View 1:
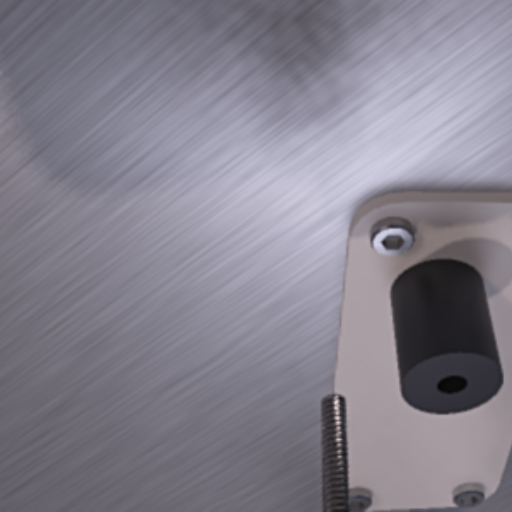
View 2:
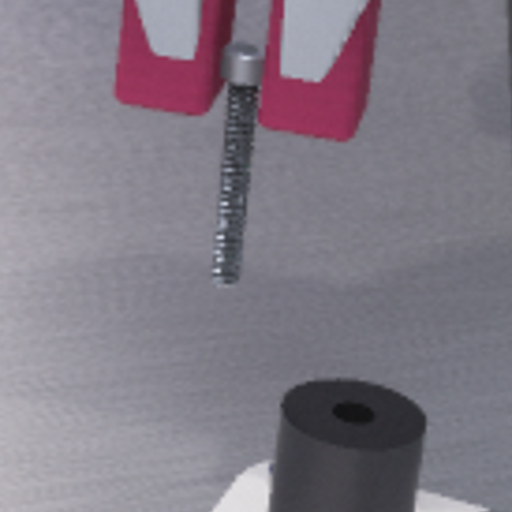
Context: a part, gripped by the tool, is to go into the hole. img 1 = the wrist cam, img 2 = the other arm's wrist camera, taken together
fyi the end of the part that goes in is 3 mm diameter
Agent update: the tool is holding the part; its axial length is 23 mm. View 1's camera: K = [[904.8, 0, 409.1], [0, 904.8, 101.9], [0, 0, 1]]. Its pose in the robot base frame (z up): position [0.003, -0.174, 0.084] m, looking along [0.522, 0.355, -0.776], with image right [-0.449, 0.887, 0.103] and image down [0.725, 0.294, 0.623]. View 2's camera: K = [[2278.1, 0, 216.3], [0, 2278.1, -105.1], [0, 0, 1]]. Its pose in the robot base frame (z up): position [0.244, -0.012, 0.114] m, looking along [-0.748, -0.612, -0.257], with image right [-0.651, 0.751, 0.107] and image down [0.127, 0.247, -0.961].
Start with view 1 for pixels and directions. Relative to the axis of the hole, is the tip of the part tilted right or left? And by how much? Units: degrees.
right, 1°
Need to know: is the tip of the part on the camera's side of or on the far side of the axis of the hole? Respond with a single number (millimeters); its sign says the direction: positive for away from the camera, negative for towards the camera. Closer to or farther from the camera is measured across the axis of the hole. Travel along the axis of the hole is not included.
-9.3
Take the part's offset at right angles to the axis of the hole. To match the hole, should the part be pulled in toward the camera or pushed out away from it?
Pushed out
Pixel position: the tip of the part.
[333, 400]
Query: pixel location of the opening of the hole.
[452, 384]
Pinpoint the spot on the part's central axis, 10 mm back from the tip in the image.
[335, 482]
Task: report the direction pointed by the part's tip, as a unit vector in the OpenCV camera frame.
[-0.09, -0.62, 0.78]
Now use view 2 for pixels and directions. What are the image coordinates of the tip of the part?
[224, 280]
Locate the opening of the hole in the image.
[353, 413]
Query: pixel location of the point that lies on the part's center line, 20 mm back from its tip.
[244, 82]
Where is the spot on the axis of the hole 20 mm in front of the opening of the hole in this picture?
[381, 209]
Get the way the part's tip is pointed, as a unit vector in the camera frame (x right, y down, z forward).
[-0.09, 0.96, 0.25]
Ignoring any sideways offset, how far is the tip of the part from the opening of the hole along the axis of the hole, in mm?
6.3 mm
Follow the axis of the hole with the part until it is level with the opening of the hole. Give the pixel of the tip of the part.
[217, 340]
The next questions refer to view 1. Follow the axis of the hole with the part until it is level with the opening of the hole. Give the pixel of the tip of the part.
[331, 354]
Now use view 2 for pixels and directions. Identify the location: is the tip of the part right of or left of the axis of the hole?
left
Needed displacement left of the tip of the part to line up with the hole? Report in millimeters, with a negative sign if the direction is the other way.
-13.4
